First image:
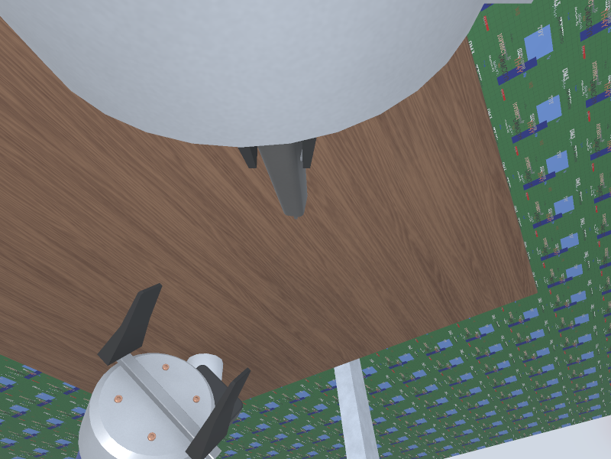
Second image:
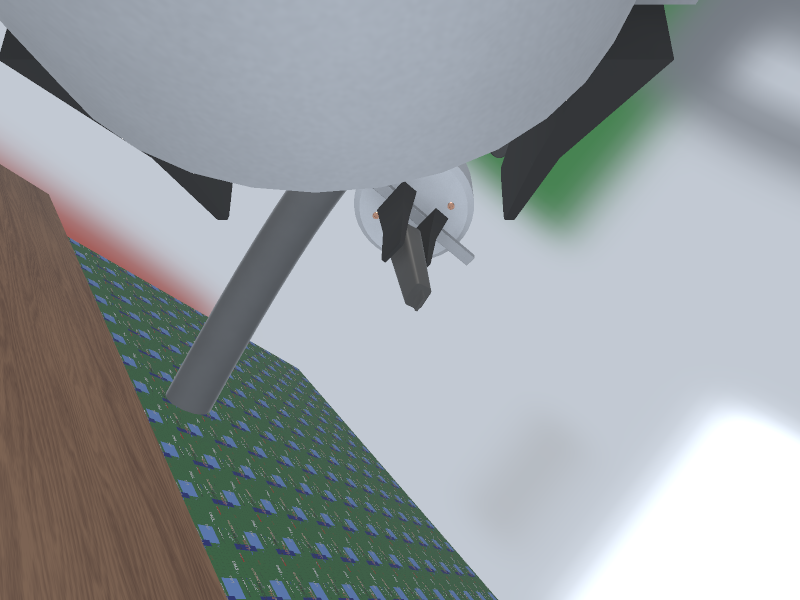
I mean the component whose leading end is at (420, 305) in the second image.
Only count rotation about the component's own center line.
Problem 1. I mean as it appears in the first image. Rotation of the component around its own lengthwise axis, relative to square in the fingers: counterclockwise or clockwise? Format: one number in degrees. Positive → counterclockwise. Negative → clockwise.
-10
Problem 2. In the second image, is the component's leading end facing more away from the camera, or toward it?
Toward
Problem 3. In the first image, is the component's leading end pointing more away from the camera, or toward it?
Away
